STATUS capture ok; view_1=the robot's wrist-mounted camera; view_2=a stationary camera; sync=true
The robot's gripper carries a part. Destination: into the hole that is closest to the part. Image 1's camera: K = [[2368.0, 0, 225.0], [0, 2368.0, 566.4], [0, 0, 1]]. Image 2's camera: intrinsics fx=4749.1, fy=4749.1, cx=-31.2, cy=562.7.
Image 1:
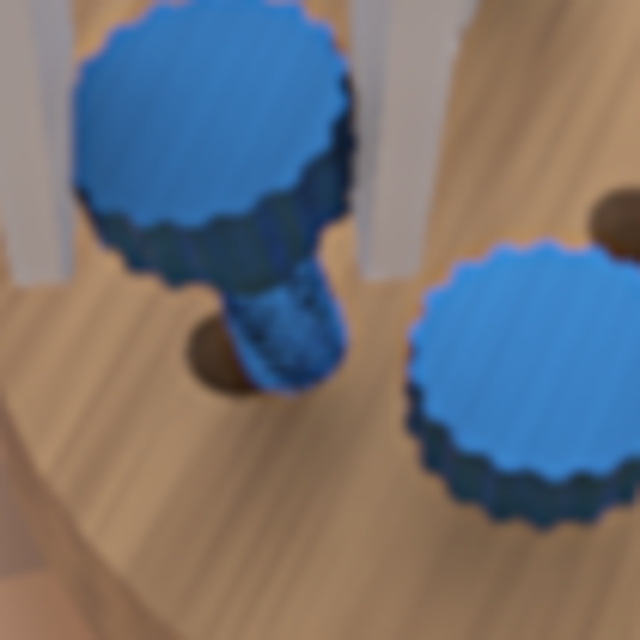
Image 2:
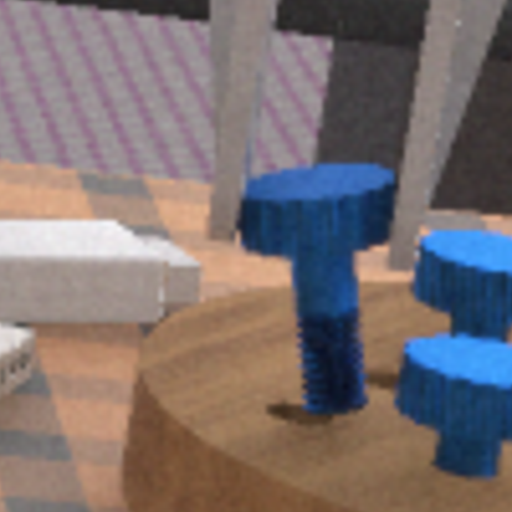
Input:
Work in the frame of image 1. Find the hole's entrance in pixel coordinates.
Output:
[239, 351]

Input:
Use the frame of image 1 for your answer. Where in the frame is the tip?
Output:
[298, 351]

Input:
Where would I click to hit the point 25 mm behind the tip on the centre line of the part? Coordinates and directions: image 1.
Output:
[210, 132]

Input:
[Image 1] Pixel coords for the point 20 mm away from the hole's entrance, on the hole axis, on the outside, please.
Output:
[239, 179]

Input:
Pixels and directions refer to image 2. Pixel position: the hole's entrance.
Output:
[299, 414]

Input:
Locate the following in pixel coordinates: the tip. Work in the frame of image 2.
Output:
[336, 407]

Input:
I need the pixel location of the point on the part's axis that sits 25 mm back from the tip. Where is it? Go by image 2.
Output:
[318, 205]

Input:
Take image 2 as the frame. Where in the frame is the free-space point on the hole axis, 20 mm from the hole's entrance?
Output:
[325, 256]

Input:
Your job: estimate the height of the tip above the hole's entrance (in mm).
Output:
2.1 mm

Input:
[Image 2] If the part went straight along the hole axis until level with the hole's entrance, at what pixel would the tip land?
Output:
[333, 423]

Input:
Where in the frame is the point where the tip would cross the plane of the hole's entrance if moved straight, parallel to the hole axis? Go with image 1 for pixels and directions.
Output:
[297, 367]

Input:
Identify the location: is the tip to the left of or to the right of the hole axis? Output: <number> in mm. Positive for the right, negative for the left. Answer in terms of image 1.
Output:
+4.3

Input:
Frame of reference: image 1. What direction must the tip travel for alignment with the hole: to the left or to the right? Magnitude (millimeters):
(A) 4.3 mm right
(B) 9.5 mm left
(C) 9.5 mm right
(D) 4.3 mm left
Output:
D

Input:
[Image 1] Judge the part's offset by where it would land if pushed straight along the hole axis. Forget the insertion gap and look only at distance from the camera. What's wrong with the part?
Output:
Too close to the camera.

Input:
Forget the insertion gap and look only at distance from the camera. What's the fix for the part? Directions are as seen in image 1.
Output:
Move it away from the camera.

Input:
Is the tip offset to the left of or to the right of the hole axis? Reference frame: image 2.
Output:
Right

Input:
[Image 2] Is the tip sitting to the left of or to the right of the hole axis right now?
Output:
Right
